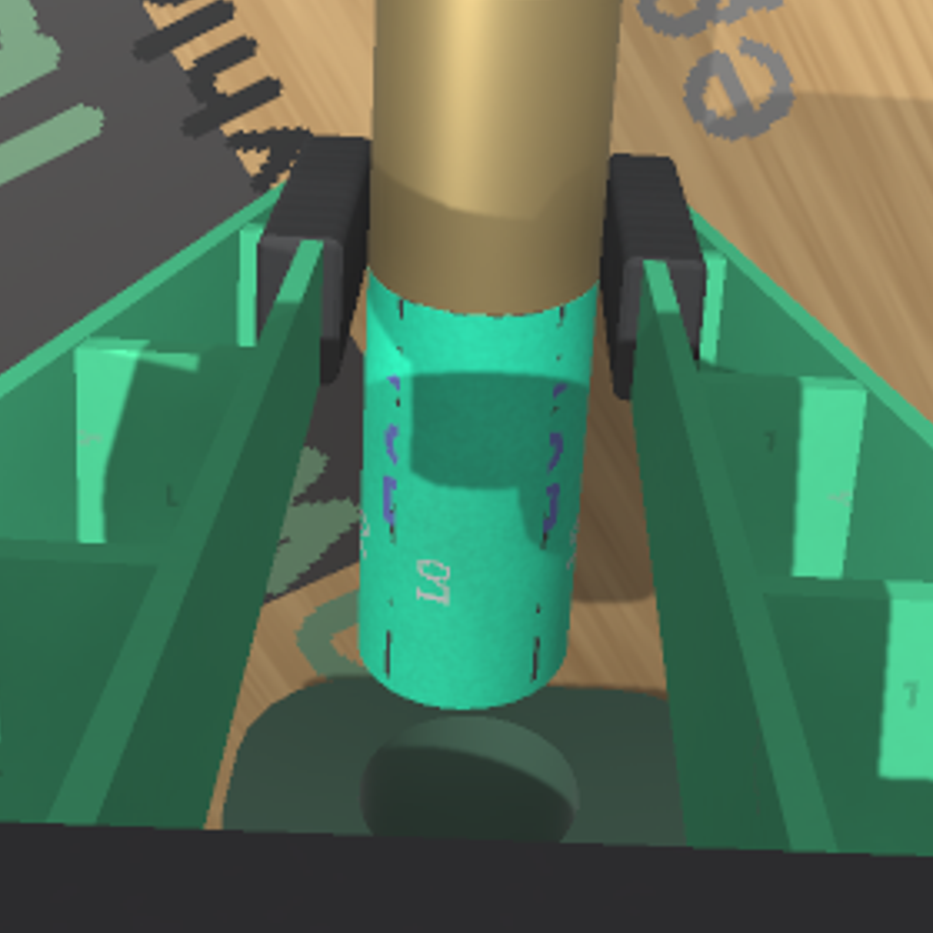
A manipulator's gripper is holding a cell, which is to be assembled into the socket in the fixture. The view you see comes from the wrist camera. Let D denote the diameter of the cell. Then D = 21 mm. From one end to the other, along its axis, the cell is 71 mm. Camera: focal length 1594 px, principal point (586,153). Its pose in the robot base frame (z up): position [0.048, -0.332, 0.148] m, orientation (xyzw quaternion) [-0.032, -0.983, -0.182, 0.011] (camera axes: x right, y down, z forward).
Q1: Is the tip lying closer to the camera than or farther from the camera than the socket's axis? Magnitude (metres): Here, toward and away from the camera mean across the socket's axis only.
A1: 0.0016 m farther
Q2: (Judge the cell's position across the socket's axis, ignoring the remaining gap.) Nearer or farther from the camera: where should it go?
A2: nearer
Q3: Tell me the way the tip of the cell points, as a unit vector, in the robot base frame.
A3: [0.13, 0.99, 0.00]
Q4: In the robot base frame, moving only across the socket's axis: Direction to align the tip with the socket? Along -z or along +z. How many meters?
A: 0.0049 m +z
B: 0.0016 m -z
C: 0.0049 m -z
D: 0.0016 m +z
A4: D
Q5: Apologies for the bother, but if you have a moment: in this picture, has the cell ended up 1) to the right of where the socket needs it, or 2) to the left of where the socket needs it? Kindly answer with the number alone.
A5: 2
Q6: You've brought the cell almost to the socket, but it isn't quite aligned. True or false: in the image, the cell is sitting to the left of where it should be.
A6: True
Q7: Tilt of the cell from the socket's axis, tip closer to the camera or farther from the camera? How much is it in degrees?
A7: 0 degrees
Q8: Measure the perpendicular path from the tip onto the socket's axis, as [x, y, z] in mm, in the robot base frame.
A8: [-1.6, 0.2, 1.6]
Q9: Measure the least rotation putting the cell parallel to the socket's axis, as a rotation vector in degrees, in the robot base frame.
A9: [0, 0, 0]
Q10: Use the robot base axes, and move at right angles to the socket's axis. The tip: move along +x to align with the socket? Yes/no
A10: No
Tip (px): (463,640)
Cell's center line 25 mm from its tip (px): (475,423)
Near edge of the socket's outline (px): (464,876)
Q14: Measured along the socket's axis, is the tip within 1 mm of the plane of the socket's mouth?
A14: No
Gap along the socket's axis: 0.0175 m
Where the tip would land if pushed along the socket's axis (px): (454,779)
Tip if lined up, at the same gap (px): (478,651)
